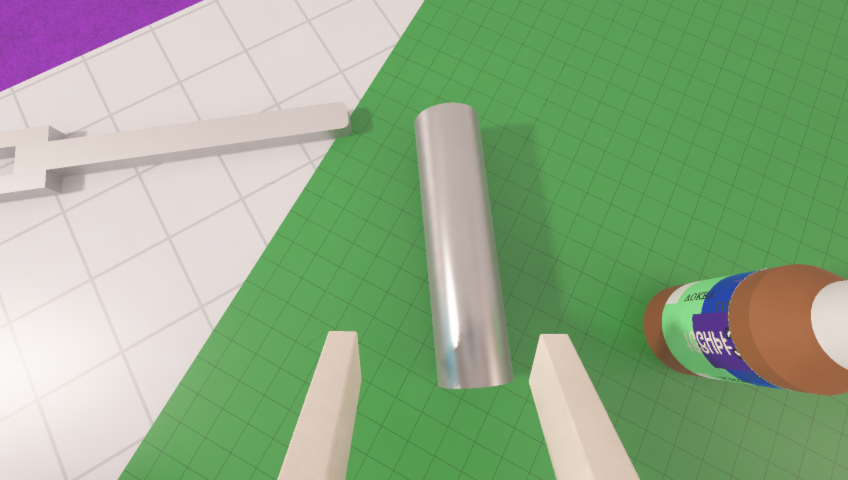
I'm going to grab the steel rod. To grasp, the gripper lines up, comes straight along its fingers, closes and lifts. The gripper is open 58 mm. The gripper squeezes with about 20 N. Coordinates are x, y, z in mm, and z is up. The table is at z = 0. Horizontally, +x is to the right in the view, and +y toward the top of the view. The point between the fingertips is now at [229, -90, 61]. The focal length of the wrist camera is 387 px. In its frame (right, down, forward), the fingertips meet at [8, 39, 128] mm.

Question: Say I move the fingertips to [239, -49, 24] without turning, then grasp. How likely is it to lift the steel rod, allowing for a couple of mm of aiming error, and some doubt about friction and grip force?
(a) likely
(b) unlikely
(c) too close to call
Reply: c

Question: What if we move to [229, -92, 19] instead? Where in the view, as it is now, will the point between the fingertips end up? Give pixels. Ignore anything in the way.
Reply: [439, 357]

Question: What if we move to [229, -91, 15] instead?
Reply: [439, 353]
